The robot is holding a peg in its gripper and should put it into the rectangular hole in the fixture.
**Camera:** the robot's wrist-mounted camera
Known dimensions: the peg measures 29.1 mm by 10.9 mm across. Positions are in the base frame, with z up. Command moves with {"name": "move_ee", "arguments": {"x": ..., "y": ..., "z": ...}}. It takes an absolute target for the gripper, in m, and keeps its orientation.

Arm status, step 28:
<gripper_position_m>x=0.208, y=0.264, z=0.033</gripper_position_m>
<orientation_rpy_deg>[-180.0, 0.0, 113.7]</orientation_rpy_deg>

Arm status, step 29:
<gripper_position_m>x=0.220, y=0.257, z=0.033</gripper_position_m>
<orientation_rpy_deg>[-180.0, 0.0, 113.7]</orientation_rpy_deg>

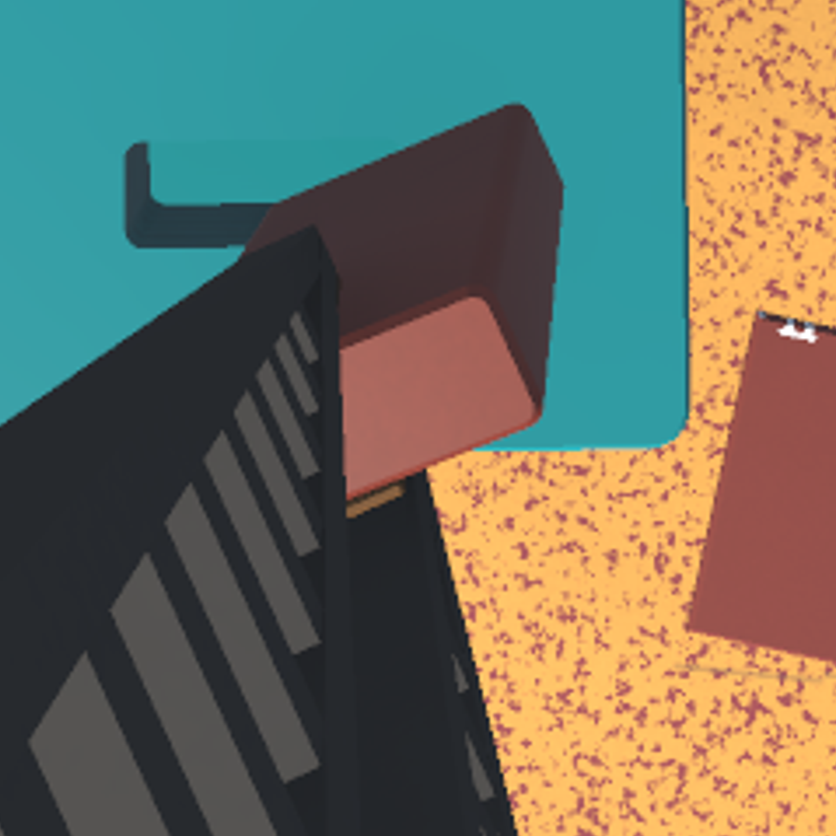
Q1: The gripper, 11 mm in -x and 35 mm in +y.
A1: {"name": "move_ee", "arguments": {"x": 0.209, "y": 0.292, "z": 0.033}}
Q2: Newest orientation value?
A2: [-180.0, 0.0, 113.7]
